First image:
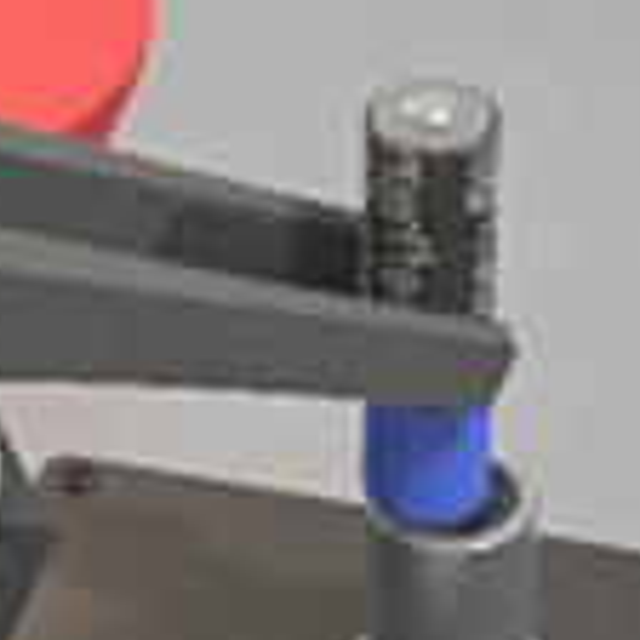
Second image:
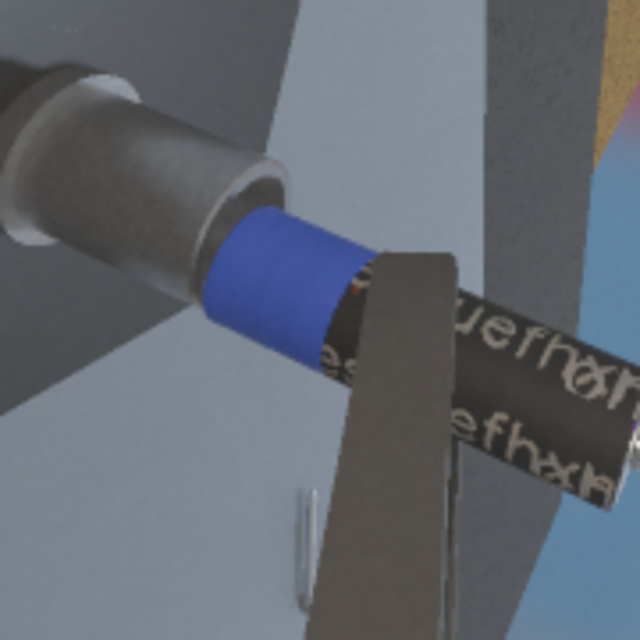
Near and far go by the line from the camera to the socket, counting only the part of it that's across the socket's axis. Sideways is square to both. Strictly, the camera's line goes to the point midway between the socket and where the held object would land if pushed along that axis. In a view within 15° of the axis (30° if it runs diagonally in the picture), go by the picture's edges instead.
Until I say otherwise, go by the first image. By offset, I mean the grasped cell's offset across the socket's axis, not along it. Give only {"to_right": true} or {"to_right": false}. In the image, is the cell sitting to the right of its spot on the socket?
{"to_right": false}
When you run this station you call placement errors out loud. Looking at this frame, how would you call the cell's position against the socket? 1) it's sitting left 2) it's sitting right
1
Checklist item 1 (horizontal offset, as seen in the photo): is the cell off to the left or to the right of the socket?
Left
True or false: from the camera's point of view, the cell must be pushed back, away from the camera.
True
